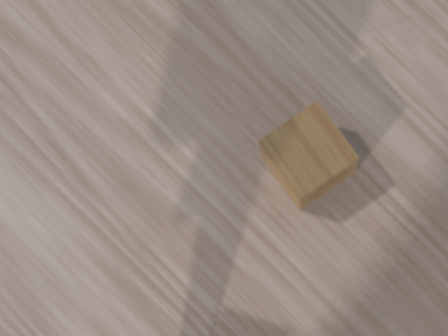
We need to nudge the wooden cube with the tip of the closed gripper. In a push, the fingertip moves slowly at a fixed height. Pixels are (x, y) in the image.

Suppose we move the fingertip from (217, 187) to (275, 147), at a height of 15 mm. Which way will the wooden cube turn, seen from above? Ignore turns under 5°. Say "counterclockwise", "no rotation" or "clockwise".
clockwise
